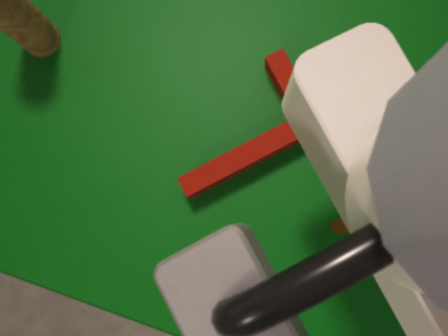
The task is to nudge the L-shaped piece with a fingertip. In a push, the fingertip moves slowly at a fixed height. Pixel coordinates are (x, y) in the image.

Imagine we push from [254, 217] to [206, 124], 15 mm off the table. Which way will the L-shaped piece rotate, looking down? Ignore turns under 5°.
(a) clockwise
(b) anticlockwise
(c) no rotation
a
